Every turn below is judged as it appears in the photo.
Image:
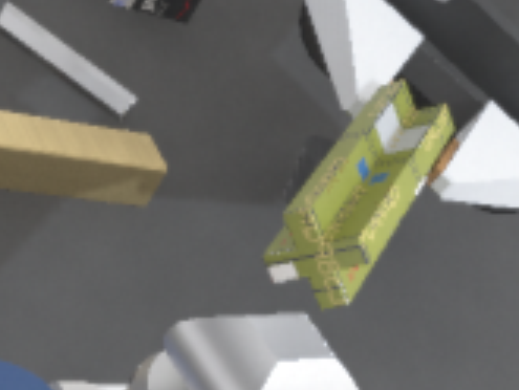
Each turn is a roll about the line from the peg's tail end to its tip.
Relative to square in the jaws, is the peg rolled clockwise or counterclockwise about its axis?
clockwise
